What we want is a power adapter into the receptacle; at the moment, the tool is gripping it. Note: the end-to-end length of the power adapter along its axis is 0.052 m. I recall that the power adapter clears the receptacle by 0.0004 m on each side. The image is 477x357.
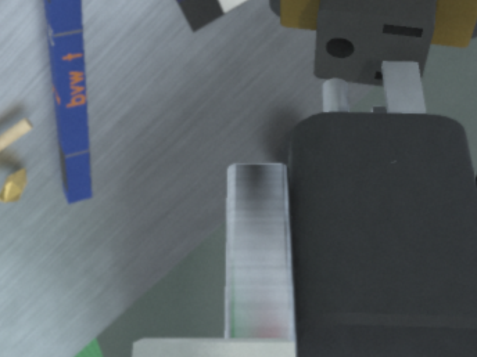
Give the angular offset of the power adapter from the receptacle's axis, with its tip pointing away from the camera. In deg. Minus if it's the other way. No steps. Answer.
0
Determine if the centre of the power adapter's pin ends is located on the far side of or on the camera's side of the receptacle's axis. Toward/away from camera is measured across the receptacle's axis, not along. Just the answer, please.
far side
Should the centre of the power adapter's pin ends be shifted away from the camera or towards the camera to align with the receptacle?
towards
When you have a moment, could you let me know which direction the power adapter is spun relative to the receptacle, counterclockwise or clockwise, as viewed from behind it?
Clockwise
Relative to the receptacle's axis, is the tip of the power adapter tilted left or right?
left
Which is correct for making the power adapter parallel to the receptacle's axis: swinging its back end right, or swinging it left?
left
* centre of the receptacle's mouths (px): x=370, y=51
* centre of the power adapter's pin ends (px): x=366, y=85
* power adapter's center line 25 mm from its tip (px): x=377, y=197
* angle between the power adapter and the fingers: 3 degrees
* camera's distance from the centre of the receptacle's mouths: 13.6 cm
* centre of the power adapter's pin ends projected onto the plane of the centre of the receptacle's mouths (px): x=369, y=60
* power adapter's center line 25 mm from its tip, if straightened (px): x=351, y=195
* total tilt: 10 degrees
